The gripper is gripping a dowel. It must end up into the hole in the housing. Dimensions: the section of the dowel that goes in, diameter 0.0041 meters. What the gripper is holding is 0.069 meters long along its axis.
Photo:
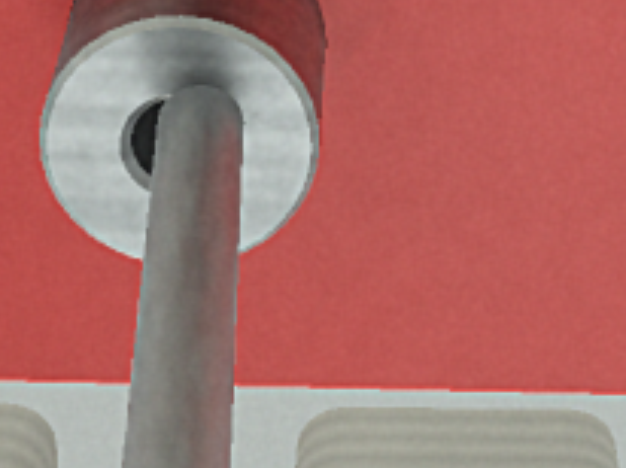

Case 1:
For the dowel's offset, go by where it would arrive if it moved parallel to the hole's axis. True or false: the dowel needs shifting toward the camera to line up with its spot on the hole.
False
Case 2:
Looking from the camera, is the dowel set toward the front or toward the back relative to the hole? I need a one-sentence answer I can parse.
It is set toward the front.
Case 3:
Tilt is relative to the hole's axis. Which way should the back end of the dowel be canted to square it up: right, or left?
It should be canted left.
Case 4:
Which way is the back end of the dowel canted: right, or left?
It's canted right.
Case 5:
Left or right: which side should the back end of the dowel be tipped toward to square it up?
Left
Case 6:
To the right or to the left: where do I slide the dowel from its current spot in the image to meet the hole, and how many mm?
To the left, 0.8 mm
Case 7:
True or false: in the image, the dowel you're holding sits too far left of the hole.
False
